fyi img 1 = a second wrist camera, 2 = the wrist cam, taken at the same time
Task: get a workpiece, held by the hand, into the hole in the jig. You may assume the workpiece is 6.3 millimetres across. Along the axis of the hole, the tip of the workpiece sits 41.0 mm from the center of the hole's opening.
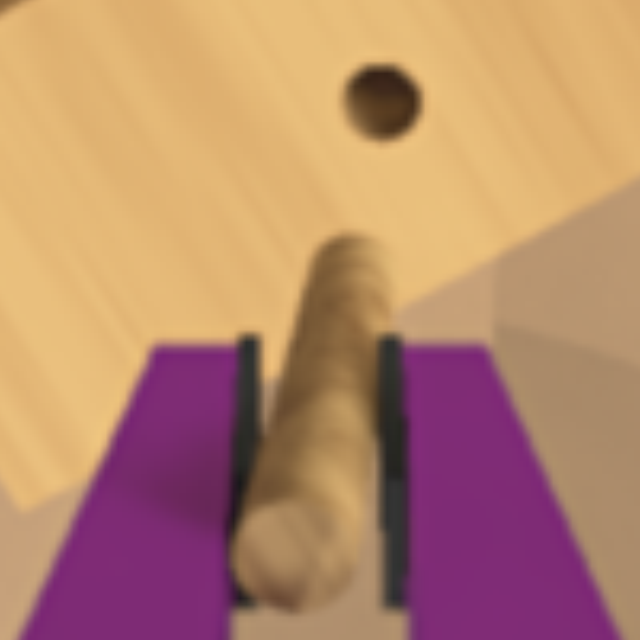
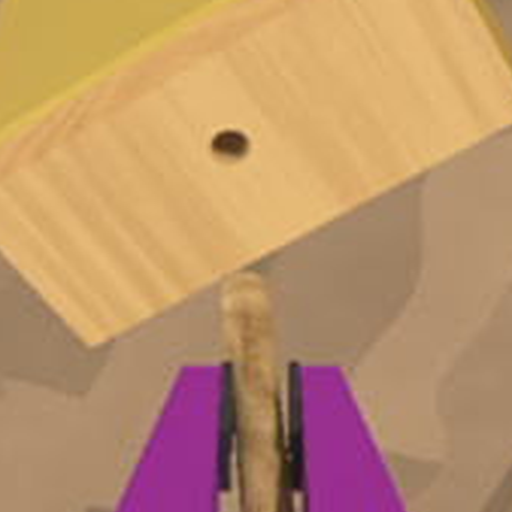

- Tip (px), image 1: [353, 277]
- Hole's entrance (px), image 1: [381, 102]
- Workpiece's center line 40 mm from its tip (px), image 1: [305, 508]
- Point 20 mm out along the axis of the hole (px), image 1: [369, 172]
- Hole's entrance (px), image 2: [230, 147]
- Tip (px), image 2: [244, 290]
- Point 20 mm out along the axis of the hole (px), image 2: [236, 213]
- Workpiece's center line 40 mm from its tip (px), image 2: [267, 505]
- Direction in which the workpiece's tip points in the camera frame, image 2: [-0.08, -0.61, 0.79]
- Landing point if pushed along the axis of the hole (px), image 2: [230, 142]
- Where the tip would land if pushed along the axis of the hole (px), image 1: [381, 114]
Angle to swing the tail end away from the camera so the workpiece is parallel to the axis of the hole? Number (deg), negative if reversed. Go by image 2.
-1
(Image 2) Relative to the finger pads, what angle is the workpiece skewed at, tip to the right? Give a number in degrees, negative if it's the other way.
-4
